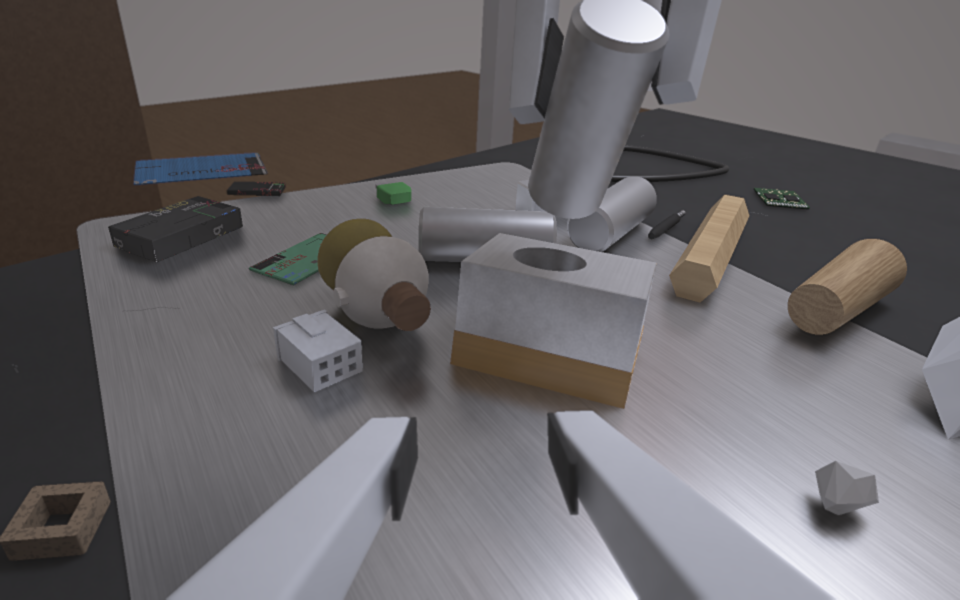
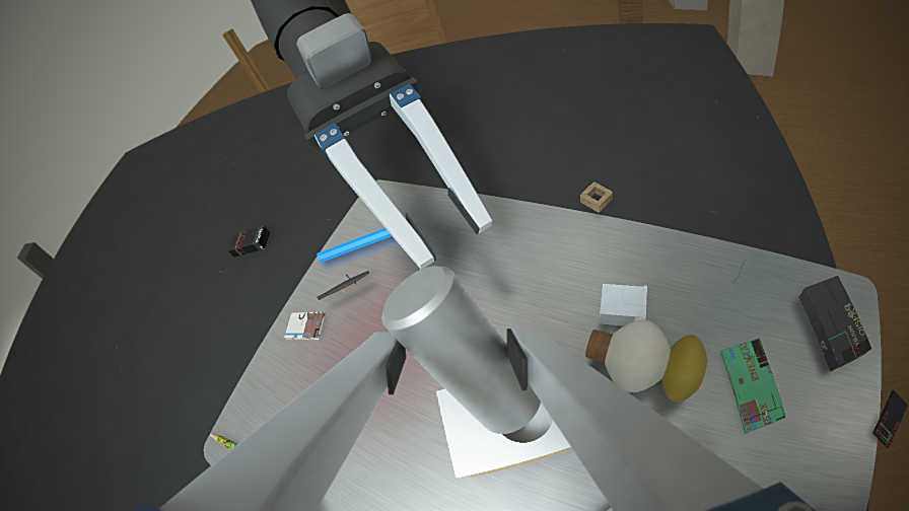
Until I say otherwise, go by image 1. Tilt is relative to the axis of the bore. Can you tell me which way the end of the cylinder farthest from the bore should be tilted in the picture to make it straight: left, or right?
Left
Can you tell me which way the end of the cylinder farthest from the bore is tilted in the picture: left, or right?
Right
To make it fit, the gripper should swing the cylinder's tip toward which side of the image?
Right
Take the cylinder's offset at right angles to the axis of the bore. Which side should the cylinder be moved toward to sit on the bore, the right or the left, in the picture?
left
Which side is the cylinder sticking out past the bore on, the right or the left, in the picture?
right
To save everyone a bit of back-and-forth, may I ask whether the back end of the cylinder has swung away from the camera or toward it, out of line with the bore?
Toward
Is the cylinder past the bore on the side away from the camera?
No
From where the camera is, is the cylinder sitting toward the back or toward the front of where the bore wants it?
front
